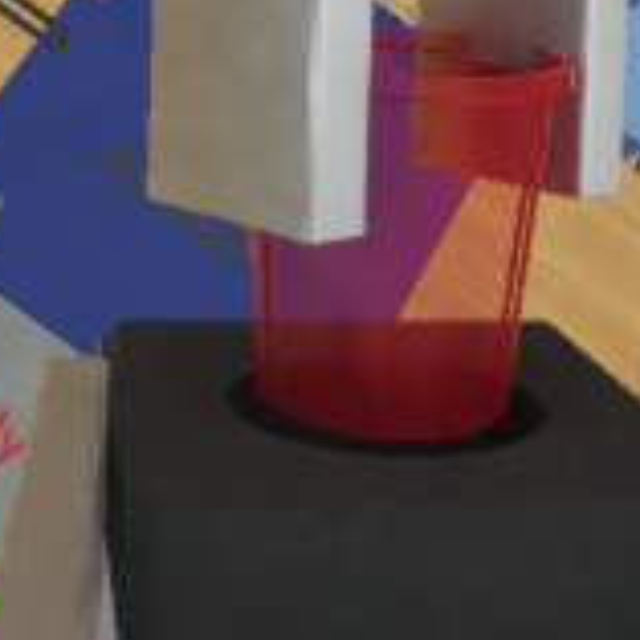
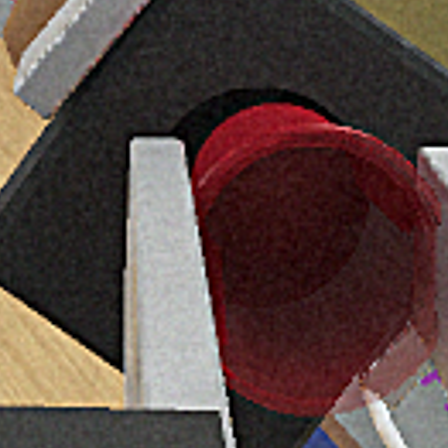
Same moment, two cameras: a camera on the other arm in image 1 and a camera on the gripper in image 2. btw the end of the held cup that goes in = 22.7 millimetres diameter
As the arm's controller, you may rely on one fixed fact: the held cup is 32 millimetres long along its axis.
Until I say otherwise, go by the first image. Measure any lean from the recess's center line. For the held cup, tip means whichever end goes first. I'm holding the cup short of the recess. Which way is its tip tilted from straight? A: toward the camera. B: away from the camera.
B
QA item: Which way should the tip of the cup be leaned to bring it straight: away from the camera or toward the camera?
The tip should be leaned 3° toward the camera.
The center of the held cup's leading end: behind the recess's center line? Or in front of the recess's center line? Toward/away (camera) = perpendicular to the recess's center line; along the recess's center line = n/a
In front
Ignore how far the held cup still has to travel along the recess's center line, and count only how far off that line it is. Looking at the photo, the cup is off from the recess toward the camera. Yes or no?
Yes
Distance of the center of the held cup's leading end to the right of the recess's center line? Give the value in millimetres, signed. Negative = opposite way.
-0.4
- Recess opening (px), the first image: (384, 401)
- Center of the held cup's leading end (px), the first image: (380, 391)
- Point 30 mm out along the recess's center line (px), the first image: (392, 79)
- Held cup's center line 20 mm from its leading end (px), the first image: (392, 176)
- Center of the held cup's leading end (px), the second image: (276, 190)
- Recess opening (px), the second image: (259, 196)
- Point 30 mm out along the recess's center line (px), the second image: (286, 287)
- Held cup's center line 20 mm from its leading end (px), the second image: (299, 238)
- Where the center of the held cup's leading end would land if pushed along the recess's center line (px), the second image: (275, 186)
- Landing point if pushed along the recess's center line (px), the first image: (380, 409)
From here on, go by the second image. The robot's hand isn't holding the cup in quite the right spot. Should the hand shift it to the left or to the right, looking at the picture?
It should shift it to the left.
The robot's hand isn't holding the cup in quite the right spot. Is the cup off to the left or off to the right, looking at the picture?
It's off to the right.
